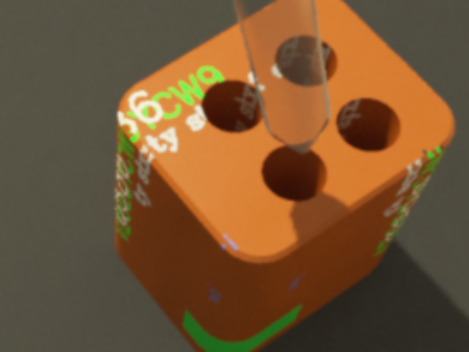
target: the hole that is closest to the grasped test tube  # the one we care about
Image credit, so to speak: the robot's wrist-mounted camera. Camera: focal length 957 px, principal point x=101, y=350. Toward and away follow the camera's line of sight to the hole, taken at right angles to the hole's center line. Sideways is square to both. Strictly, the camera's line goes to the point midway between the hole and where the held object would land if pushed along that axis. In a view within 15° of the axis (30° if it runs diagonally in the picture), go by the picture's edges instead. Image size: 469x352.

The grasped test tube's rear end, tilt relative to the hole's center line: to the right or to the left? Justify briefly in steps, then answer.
Lower end at x=303, y=146
30 mm back along its center line: x=278, y=19
If it were straight, that would be at x=351, y=9
The difference has a component of 65.8 px to the left
At about 8.1 px/mm, that's 65.8 / 8.1 = 8.1 mm
Its rear end leans asin(8.1 / 30) = 16° that way, so its lower end points to the right
=> left
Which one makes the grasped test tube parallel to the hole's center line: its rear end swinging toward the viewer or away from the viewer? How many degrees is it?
7° away
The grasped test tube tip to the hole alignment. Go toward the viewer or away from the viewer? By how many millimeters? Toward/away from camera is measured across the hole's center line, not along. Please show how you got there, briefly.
Lower end at x=303, y=146, hole at x=294, y=172
Gap along the axis ≈ 7.4 mm
Pushed straight in, it lands at x=294, y=173
Its miss has a component of 0.3 px toward the viewer
Scale that way ≈ 5.34 px/mm
Offset = 0.3 / 5.34 = 0.1 mm
=> 0.1 mm away
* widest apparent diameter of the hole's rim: 67 px
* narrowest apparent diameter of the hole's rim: 56 px
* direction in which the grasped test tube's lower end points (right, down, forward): [0.29, 0.34, 0.89]
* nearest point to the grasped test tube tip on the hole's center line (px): x=303, y=146
